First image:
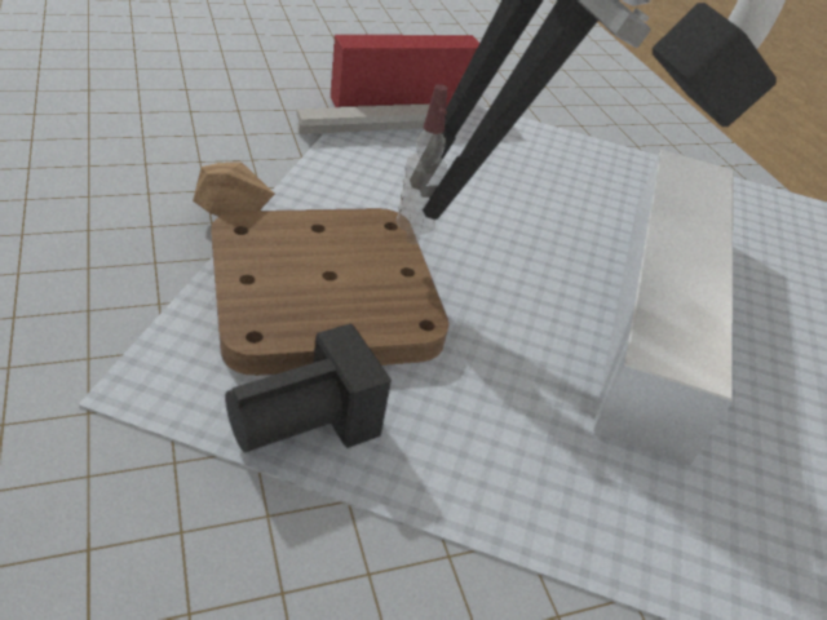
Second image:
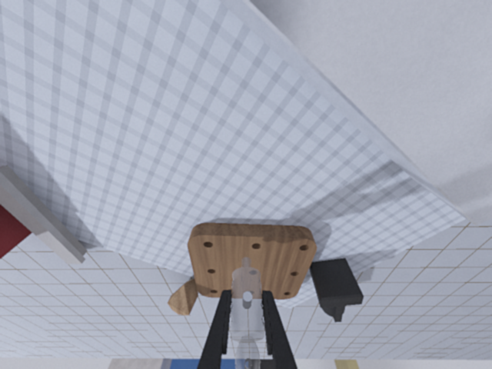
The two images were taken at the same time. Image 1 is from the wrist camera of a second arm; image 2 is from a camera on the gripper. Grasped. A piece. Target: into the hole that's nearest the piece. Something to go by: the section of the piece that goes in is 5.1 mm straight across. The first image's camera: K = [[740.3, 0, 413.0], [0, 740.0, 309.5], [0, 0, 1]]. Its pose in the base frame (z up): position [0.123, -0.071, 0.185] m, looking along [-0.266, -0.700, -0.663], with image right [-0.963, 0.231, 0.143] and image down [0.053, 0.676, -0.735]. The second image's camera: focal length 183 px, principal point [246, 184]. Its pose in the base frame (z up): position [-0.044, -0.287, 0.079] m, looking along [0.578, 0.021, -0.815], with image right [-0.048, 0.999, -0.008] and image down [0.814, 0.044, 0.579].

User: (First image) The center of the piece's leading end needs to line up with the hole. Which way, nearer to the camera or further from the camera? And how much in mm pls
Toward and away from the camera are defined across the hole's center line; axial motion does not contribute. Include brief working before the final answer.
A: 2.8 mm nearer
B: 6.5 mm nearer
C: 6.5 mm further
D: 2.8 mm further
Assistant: The first image: leading end at [412, 240], hole at [407, 272]
The second image: leading end at [246, 259], hole at [256, 246]
Let g be the gap along the axis, d the offset away from the first image's camera, and s the offset to the right in the first image
s ≈ -0.3 mm
In the first image it looks 12.1 mm out along the axis: 0.78 g + 0.63 d = 12.1
In the second image it looks 6.8 mm out along the axis: 0.81 g - 0.26 d - 0.53 s = 6.8
Solving: g = 10.3 mm, d = 6.5 mm
So: B

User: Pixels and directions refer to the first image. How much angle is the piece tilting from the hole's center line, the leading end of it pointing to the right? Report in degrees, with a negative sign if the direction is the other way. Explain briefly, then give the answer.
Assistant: Leading end at [412, 240]
50 mm back along its center line: [434, 121]
If it were straight, that would be at [434, 119]
The difference has a component of 1.0 px to the right
At about 3.03 px/mm, that's 1.0 / 3.03 = 0.3 mm
Its rear end leans asin(0.3 / 50) = 0° that way
So: 0

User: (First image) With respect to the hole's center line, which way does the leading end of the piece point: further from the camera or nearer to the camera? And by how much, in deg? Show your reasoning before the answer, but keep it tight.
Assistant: Leading end at [412, 240]
50 mm back along its center line: [434, 121]
If it were straight, that would be at [434, 119]
The difference has a component of 1.3 px nearer to the camera
At about 1.43 px/mm, that's 1.3 / 1.43 = 0.9 mm
Its rear end leans asin(0.9 / 50) = 1° that way, so its leading end points further from the camera
So: Further, 1°

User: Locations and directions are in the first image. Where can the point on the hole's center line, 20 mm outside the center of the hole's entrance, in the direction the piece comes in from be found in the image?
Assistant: [415, 229]

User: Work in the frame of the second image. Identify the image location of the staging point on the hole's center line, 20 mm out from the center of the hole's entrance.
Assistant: [257, 279]

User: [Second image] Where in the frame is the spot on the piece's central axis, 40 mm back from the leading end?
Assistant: [247, 357]

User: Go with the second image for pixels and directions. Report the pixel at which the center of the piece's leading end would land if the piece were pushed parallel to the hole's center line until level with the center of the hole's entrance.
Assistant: [246, 243]

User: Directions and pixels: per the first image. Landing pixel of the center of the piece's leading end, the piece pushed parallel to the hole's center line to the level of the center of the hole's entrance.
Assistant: [408, 261]
